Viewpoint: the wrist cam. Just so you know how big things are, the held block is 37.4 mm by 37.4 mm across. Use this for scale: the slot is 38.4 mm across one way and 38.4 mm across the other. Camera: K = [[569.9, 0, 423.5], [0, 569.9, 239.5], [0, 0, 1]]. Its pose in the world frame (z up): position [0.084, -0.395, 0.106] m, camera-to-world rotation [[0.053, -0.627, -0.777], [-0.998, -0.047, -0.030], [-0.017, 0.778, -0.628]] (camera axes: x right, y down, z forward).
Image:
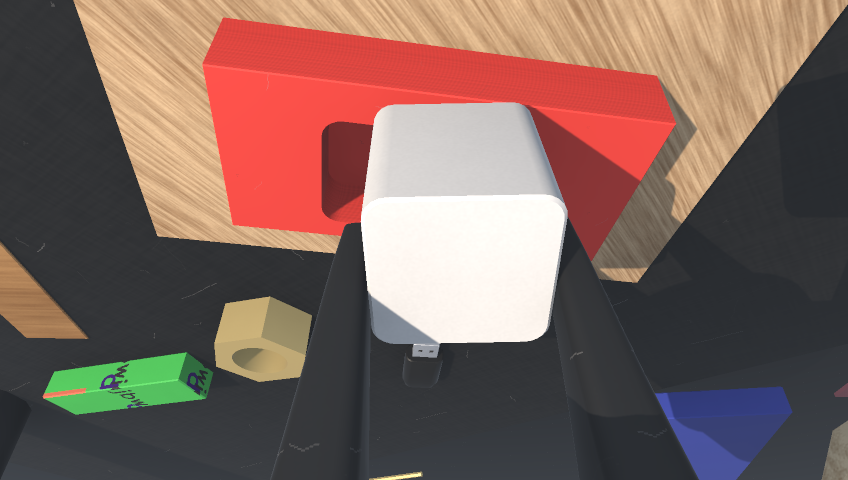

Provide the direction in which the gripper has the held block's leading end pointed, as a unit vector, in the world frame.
[-0.24, 0.01, -0.97]
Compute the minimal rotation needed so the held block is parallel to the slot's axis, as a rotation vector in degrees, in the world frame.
[-1, -14, 0]
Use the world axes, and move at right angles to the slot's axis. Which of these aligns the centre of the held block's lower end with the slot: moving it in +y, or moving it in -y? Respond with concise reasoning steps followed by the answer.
Move right ≈ -15.8 mm, along [0.03, -1.00, 0.00]
Move away from the camera ≈ 12.0 mm, along [-1.00, -0.03, 0.00]
y: -15.8 × -1.0 + 12.0 × -0.03 = 15.4 mm
Final answer: +y
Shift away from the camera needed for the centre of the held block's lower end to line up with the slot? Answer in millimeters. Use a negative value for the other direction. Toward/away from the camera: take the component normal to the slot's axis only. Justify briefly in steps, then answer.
Leading end at (452, 172), slot at (391, 181)
Gap along the axis ≈ 7.9 mm
Pushed straight in, it lands at (451, 151)
Its miss has a component of 32.6 px towards the camera
Scale that way ≈ 2.72 px/mm
Offset = 32.6 / 2.72 = 12.0 mm
Final answer: 12.0
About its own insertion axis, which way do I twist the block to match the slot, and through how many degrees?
Clockwise, through 9 degrees.
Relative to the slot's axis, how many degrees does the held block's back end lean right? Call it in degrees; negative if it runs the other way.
1
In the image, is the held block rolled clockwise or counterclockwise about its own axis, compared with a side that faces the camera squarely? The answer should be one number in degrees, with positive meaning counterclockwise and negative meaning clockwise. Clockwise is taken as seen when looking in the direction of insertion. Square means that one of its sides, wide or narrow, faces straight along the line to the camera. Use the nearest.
-6
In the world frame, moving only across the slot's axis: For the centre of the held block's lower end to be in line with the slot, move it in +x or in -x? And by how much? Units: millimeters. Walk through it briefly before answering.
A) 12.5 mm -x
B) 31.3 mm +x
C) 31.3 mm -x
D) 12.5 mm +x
Move right ≈ -15.8 mm, along [0.03, -1.00, 0.00]
Move away from the camera ≈ 12.0 mm, along [-1.00, -0.03, 0.00]
x: -15.8 × 0.03 + 12.0 × -1.0 = -12.5 mm
Final answer: A
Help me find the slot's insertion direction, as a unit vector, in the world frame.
[0.00, 0.00, -1.00]
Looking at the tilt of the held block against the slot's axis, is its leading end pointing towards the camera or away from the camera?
Away
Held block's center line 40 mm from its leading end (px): (462, 276)
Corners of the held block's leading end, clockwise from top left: (375, 106), (530, 103), (517, 229), (384, 231)
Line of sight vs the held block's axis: 30°
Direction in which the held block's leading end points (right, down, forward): [-0.01, -0.60, 0.80]
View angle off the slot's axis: 45°
